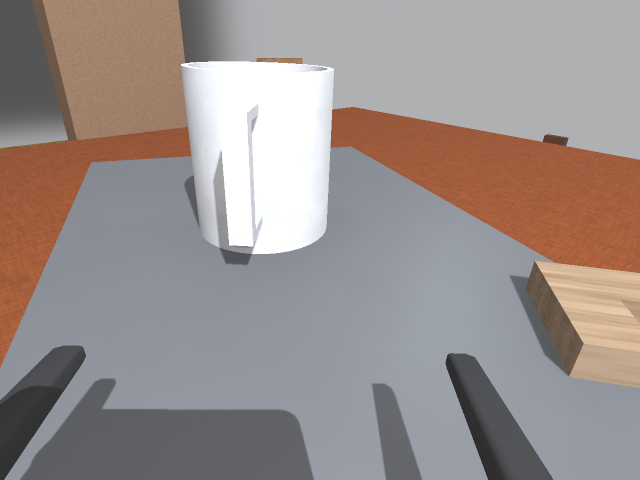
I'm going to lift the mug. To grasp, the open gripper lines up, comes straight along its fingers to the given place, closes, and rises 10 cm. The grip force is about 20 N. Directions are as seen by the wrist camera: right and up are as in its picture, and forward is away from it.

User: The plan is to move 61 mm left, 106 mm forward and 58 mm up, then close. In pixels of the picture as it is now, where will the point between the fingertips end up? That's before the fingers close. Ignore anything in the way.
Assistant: (178, 184)

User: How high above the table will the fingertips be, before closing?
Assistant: 43 mm

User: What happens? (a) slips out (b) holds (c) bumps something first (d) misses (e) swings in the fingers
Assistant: b

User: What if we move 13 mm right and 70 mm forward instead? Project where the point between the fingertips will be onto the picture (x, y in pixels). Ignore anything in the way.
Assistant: (319, 307)

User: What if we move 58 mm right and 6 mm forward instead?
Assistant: (487, 348)
